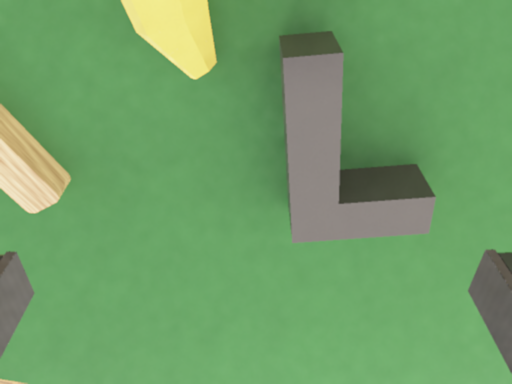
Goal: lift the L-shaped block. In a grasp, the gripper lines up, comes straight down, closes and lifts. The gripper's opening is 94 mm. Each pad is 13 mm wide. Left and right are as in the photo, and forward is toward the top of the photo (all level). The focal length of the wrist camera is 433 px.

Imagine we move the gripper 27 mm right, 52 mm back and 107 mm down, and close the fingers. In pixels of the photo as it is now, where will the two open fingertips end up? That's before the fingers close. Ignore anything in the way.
[210, 183] and [405, 182]

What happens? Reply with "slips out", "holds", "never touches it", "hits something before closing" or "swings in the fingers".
hits something before closing

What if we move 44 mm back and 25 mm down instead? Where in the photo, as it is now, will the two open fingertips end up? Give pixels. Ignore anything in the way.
[103, 311] and [401, 310]

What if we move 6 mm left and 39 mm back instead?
[50, 377] and [408, 374]

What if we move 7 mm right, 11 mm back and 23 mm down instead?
[103, 237] and [453, 235]

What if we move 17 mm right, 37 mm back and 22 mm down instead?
[151, 305] and [463, 304]
